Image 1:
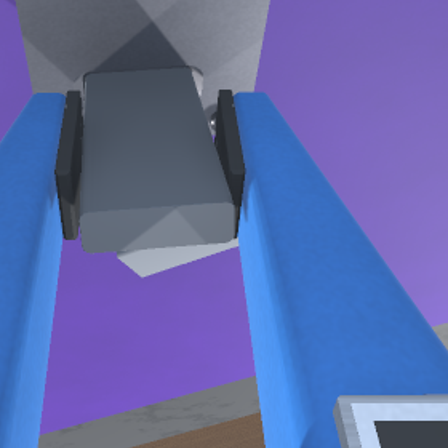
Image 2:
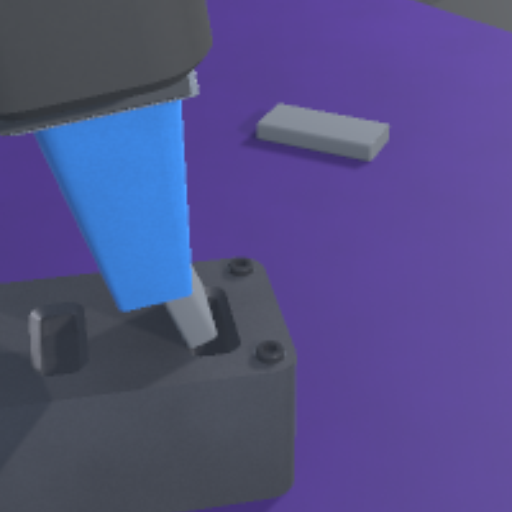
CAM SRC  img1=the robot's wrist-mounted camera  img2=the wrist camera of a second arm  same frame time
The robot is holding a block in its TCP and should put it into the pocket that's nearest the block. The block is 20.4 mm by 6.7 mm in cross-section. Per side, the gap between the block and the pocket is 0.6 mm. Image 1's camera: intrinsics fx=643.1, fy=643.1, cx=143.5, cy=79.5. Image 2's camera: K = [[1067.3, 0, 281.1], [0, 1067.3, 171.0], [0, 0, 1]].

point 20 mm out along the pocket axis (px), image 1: [148, 172]
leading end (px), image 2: [195, 315]
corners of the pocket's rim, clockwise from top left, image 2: [181, 293], [216, 289], [233, 347], [195, 352]
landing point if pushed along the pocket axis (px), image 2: [195, 320]
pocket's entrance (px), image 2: [206, 319]
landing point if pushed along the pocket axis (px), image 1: [138, 80]

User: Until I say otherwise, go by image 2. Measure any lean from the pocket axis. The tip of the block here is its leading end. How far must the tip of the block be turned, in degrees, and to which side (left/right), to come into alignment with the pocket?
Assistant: 21 degrees, left

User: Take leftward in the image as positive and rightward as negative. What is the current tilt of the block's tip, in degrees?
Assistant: -21°

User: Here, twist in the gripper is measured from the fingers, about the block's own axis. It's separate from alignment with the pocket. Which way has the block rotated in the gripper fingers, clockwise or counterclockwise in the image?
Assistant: Counterclockwise
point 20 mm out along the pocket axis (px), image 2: [203, 239]

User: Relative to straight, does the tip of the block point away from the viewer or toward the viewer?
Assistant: away

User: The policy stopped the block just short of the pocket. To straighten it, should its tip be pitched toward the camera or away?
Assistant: Its tip should be pitched toward the camera.
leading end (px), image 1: [139, 86]
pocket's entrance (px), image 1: [138, 88]
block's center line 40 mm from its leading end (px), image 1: [156, 213]

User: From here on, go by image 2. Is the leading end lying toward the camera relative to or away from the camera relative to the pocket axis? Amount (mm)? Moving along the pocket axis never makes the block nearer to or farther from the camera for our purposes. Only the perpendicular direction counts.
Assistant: 0 mm

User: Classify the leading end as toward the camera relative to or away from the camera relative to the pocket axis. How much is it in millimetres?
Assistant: 0 mm
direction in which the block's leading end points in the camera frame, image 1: [-0.06, -0.42, 0.90]
